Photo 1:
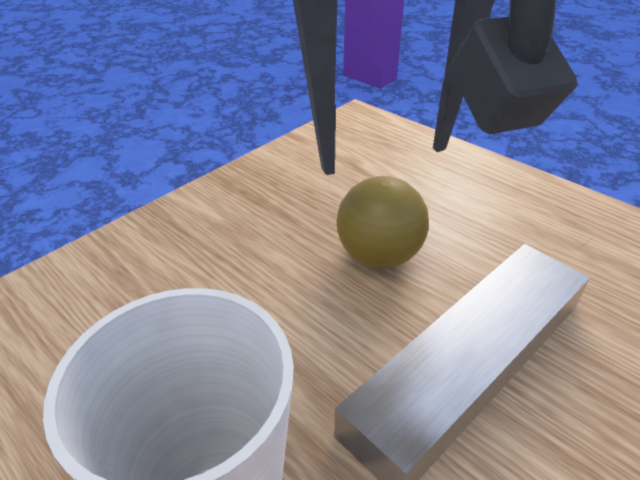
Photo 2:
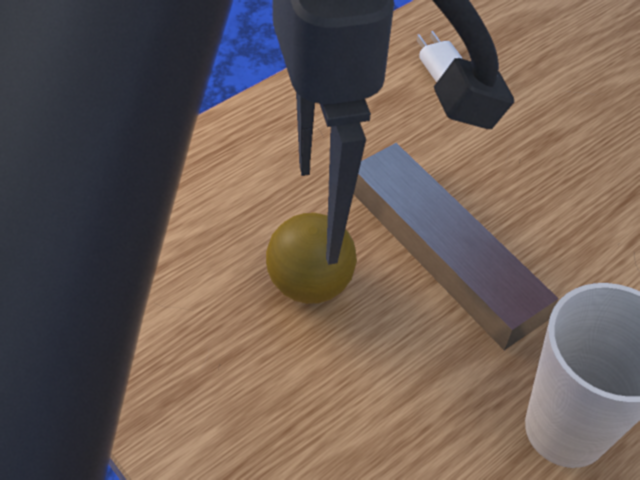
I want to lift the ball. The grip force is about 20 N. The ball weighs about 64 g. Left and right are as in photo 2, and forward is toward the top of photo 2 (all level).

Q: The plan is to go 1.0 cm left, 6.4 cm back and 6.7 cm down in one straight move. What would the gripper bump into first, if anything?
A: The ball
